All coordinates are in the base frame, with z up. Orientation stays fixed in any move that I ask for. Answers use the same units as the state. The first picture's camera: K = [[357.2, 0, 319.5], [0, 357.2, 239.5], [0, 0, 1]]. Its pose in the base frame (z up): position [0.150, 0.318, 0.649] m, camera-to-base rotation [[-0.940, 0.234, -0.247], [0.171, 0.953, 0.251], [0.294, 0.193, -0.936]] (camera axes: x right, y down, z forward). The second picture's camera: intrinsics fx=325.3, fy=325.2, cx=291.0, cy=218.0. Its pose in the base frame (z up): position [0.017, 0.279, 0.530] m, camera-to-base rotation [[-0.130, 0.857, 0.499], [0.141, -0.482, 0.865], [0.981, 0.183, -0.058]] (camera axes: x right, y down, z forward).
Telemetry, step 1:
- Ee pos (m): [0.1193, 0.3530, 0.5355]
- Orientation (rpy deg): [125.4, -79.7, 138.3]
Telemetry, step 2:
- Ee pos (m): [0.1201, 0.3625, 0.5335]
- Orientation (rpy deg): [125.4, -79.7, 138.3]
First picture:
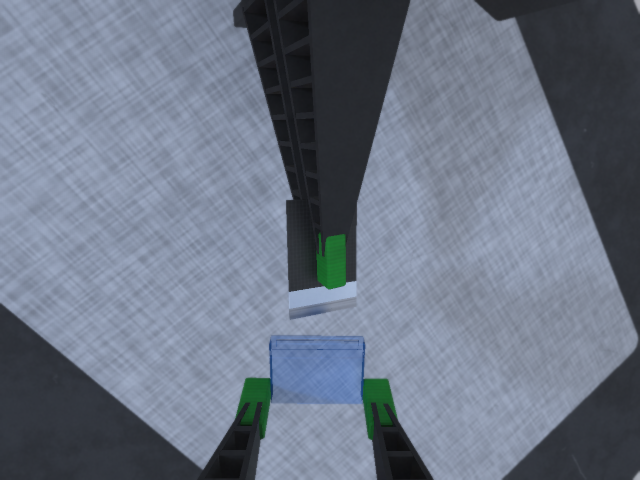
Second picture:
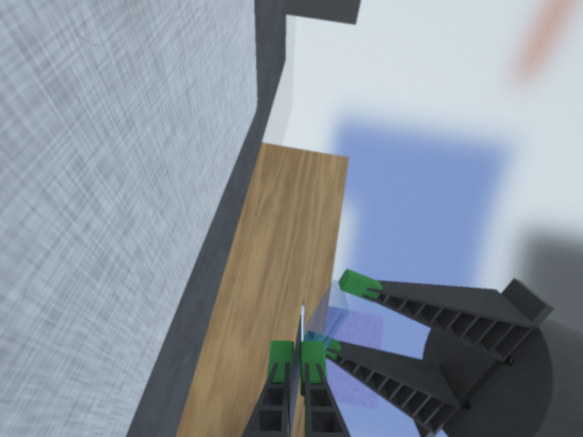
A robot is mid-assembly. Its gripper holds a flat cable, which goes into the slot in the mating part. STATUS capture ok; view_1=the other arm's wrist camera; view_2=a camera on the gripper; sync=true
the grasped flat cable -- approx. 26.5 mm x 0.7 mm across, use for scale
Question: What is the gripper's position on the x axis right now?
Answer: 0.1201
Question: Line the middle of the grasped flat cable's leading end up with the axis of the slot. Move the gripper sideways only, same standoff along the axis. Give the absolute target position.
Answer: [0.1262, 0.3626, 0.5447]
